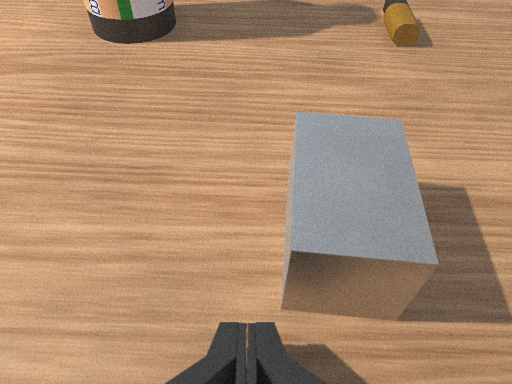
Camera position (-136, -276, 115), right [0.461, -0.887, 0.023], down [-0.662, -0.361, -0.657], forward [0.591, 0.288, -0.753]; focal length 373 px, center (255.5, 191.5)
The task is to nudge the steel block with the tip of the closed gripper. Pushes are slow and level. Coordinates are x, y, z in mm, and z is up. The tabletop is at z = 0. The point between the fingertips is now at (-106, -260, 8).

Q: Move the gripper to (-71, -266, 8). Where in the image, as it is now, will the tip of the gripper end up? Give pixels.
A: (314, 263)

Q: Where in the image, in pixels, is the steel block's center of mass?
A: (343, 211)

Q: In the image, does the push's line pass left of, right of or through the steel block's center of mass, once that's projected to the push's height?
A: Through it

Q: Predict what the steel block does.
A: It slides along with almost no turn.

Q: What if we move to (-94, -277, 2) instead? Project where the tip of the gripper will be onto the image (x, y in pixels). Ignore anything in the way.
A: (319, 350)
